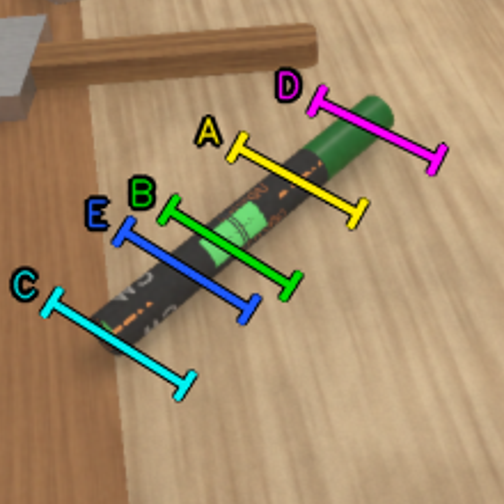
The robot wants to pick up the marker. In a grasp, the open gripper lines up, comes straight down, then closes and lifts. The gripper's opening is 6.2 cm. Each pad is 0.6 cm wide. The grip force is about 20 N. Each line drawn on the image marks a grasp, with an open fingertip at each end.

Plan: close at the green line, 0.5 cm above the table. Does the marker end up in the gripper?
Yes.
